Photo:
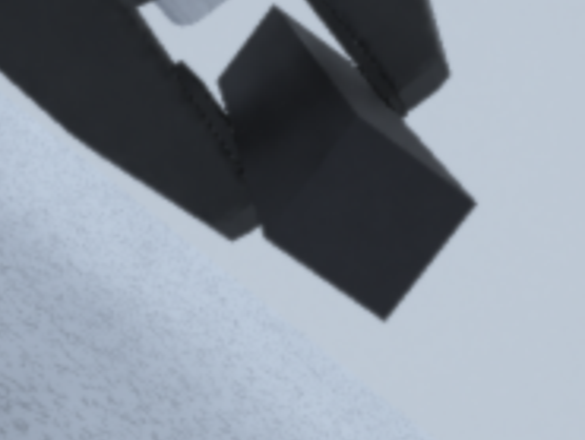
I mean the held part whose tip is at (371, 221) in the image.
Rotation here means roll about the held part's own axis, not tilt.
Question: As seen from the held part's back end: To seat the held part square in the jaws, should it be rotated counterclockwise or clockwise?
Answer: counterclockwise
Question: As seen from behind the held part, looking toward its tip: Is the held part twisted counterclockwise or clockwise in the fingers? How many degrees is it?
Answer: 16° clockwise
